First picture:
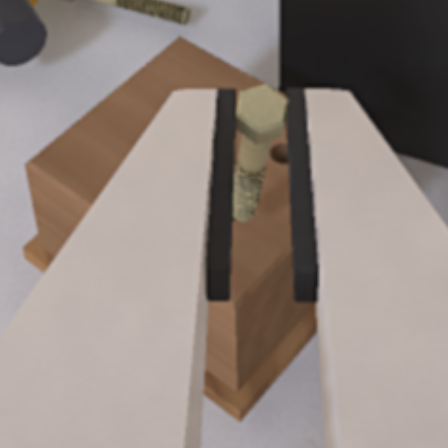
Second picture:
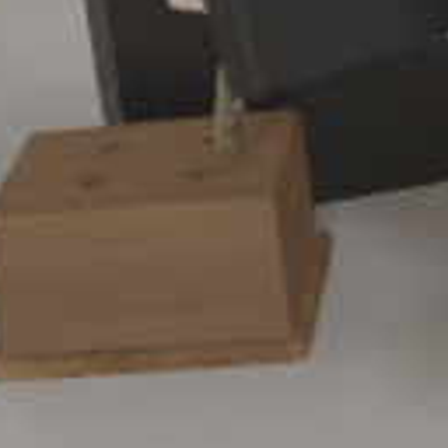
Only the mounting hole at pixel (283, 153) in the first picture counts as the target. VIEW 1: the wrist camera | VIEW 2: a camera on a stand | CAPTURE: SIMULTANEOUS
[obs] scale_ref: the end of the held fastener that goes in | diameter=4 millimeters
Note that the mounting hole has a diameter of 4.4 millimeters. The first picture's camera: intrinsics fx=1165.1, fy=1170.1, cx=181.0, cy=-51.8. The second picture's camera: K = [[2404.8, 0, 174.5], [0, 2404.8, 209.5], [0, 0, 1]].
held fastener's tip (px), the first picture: (243, 209)
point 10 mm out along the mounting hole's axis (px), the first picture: (283, 109)
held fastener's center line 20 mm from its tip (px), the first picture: (255, 145)
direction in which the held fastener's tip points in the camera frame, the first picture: [-0.04, 0.60, 0.80]
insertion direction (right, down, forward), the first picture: [0.05, 0.78, 0.62]
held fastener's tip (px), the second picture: (226, 141)
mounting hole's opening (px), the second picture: (215, 138)
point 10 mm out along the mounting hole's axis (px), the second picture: (206, 76)
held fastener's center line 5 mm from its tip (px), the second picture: (229, 111)
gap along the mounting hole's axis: 5 mm
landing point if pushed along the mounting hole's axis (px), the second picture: (230, 173)
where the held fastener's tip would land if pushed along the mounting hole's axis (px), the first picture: (243, 230)

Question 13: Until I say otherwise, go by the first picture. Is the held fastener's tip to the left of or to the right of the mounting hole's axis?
left

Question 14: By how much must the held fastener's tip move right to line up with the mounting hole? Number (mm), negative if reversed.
6

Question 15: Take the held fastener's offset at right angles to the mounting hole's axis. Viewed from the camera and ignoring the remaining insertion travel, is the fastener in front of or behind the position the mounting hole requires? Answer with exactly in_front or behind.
in_front

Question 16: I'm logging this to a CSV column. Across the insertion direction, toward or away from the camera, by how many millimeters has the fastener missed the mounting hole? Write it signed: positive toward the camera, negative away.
15

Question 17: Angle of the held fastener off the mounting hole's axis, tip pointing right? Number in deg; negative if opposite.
-6

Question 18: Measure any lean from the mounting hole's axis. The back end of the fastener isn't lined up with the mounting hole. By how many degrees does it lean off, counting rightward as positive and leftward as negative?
+6°

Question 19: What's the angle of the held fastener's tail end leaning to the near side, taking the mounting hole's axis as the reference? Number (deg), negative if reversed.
14

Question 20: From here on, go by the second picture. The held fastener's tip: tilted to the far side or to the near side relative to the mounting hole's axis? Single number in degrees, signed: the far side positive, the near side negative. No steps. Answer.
10

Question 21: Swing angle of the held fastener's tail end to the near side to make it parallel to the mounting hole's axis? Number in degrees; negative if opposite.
-10
